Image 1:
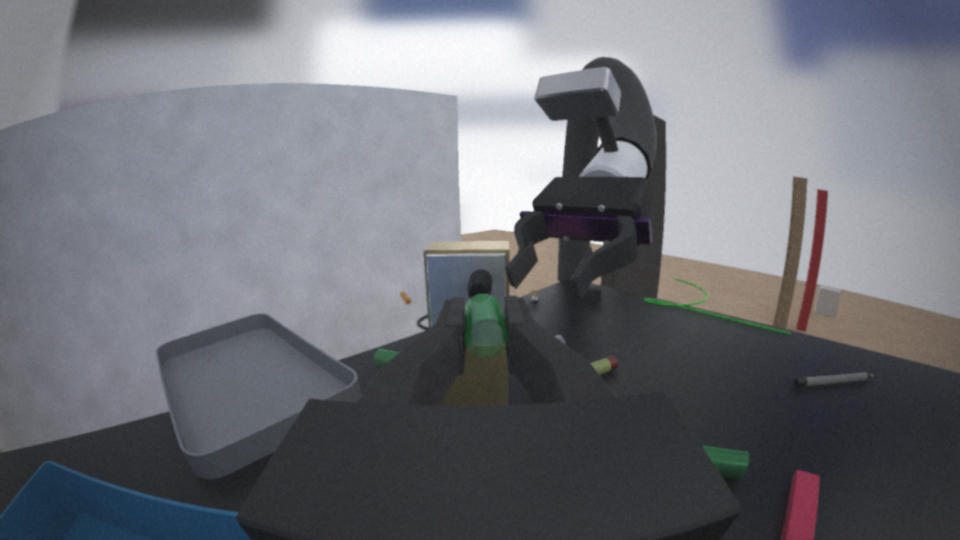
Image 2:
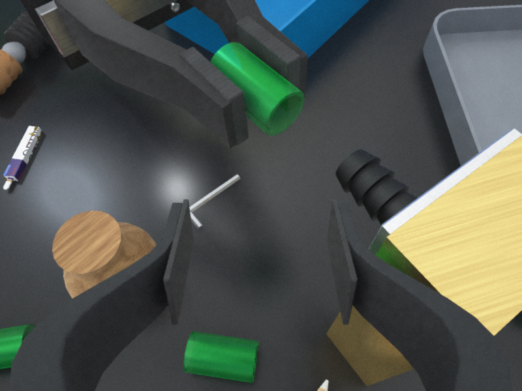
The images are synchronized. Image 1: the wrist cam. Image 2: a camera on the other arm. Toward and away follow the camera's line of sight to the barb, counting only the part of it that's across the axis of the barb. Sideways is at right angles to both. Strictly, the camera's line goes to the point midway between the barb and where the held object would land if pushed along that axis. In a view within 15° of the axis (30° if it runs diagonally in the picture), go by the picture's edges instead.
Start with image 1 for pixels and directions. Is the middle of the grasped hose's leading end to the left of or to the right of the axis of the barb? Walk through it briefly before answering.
Leading end at (482, 311), barb at (478, 293)
Gap along the axis ≈ 30.4 mm
Pushed straight on, it lands at (485, 293)
Its miss has a component of 7.1 px to the right
Scale that way ≈ 1.61 px/mm
Offset = 7.1 / 1.61 = 4.4 mm
Final answer: Right

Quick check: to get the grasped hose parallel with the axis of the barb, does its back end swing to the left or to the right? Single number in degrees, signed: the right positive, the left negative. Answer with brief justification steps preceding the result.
Leading end at (482, 311)
30 mm back along its center line: (486, 334)
If it were straight, that would be at (479, 334)
The difference has a component of 6.8 px to the right
At about 2.17 px/mm, that's 6.8 / 2.17 = 3.1 mm
Its back end leans asin(3.1 / 30) = 6° that way, so its leading end points to the left
Final answer: -6
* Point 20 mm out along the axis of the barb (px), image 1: (476, 304)
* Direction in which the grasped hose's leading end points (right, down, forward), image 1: [-0.04, -0.26, 0.97]
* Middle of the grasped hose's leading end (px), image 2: (285, 114)
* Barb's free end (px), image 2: (349, 163)
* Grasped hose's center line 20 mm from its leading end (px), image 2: (250, 85)
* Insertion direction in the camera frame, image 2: [0.59, 0.71, -0.40]
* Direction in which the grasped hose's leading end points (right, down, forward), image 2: [0.67, 0.65, -0.37]
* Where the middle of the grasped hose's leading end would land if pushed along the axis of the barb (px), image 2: (339, 169)
